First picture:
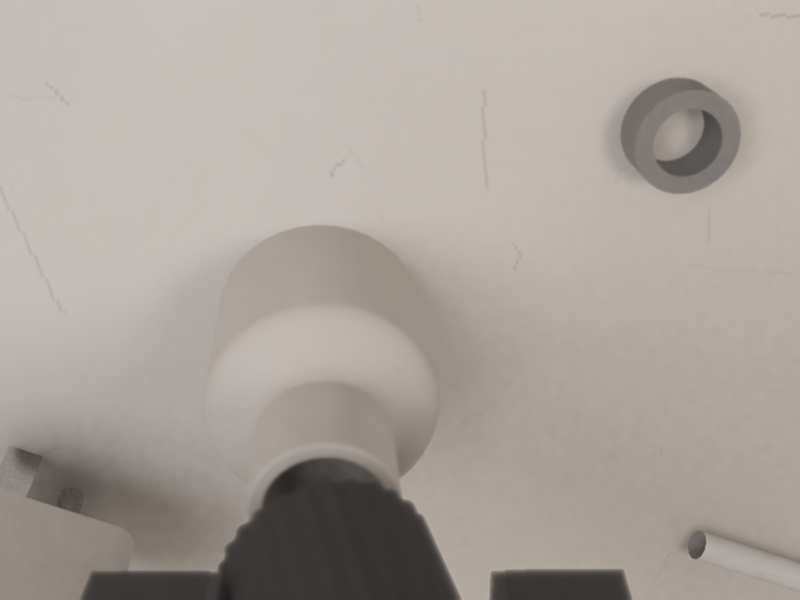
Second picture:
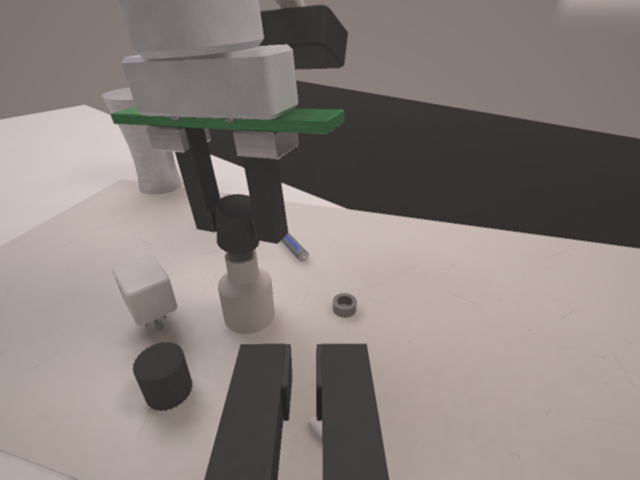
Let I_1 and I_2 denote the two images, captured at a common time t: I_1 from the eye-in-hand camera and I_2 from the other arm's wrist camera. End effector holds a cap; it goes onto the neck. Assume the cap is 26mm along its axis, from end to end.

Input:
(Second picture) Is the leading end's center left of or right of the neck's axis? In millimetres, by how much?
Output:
0.3 mm left

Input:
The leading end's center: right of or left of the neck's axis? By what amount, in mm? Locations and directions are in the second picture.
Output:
0.3 mm left

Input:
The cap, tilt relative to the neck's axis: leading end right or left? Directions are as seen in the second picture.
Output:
Left

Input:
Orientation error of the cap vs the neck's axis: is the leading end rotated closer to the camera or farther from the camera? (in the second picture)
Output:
Farther

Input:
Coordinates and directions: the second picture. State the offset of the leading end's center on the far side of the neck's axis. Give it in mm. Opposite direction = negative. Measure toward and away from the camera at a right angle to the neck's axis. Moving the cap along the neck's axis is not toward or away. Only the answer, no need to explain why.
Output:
-0.4
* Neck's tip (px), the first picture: [325, 509]
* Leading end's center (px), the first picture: [327, 569]
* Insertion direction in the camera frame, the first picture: [-0.08, -0.45, 0.89]
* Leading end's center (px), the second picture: [238, 240]
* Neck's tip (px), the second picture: [240, 254]
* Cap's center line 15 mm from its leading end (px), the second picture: [238, 221]
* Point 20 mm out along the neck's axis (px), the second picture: [236, 227]
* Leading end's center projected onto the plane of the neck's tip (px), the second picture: [240, 254]
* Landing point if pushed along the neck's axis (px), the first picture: [325, 511]

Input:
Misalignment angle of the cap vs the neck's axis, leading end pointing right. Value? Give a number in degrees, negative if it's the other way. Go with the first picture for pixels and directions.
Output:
-11

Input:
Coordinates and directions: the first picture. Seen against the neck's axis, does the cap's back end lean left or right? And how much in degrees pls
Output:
11° right
